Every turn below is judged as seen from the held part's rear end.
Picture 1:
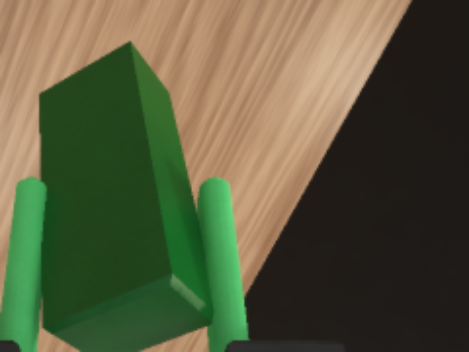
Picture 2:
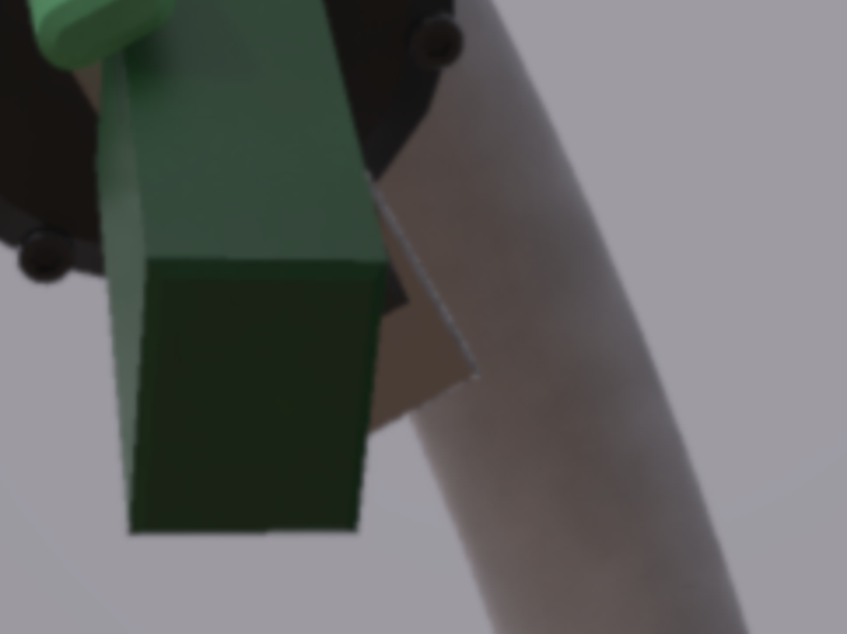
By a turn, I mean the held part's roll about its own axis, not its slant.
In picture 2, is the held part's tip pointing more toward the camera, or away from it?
toward

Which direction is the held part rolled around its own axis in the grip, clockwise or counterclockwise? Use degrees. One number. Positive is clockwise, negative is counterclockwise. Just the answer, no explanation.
-32

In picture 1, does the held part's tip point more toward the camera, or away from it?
away

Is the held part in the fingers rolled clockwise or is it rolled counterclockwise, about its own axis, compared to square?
counterclockwise
